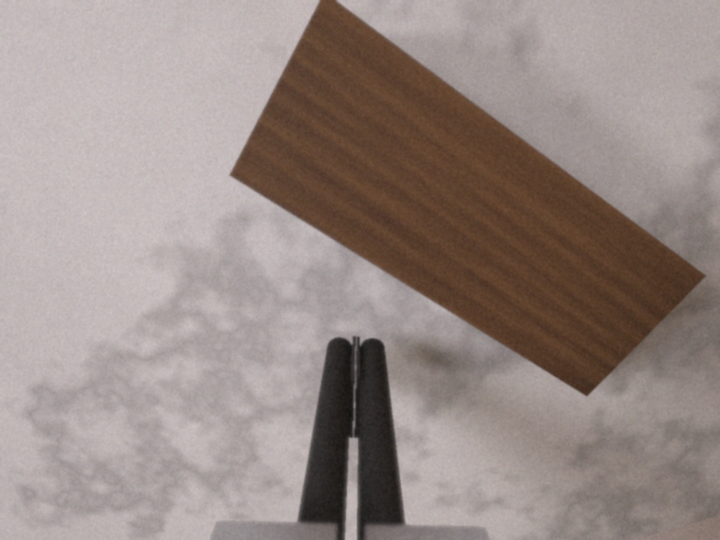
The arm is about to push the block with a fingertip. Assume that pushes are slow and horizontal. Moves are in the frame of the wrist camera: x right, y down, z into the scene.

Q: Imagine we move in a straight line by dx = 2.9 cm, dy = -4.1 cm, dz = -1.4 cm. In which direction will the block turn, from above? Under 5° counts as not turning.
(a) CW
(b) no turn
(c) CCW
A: b
